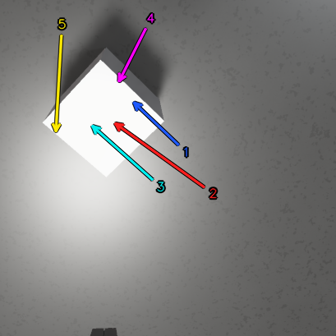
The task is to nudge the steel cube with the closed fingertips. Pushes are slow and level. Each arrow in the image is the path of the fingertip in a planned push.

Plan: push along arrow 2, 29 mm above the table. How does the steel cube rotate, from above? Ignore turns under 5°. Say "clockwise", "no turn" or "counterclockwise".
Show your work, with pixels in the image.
The push goes from (203, 186) to (115, 123).
In the image, it goes mostly left.
The center of mass is at (106, 110). Projected to the push's height, it's at (104, 116).
The push's line passes through the center of mass.
Pushing left, through the center of mass, slides it with almost no turn.
Answer: no turn
